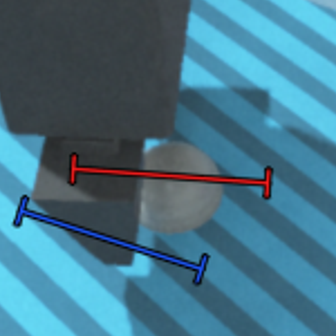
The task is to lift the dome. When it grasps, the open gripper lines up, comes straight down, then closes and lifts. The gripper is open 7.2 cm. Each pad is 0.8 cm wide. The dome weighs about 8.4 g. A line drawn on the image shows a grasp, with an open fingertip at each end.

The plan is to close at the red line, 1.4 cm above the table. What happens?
It slips out of the fingers as they lift.
